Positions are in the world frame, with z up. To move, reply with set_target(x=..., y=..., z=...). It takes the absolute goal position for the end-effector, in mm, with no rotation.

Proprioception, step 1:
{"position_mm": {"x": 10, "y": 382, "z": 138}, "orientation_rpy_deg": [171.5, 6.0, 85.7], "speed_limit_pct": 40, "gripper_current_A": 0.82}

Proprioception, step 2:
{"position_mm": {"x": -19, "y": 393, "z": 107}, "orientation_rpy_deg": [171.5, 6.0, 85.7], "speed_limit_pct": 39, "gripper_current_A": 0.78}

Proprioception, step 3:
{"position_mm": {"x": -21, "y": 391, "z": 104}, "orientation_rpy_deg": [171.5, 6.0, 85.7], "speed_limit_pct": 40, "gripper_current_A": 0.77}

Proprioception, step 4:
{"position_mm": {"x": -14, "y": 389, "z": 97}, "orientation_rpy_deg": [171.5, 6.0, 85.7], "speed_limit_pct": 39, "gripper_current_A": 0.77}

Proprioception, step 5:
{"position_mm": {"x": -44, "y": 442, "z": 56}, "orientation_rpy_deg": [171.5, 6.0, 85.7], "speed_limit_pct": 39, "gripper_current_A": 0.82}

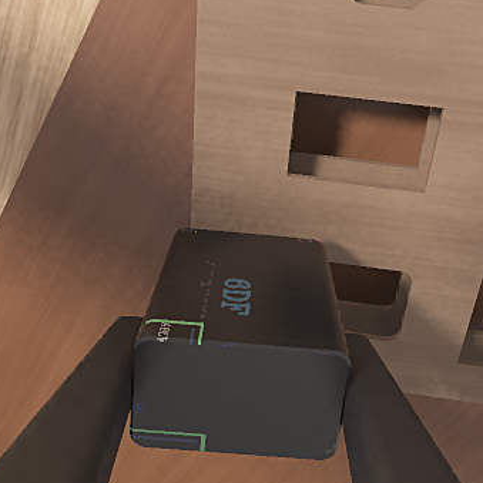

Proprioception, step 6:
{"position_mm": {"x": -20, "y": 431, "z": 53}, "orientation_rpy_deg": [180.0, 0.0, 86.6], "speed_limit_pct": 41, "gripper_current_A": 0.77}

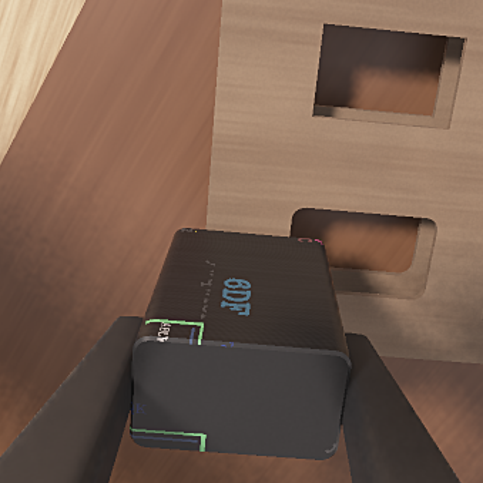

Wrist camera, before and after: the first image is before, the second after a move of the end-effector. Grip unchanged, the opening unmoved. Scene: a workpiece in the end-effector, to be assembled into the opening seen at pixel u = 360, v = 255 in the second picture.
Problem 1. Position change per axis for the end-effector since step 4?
{"x": -6, "y": 42, "z": -44}
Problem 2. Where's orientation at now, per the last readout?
[180.0, 0.0, 86.6]
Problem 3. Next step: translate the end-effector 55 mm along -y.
set_target(x=-20, y=376, z=53)
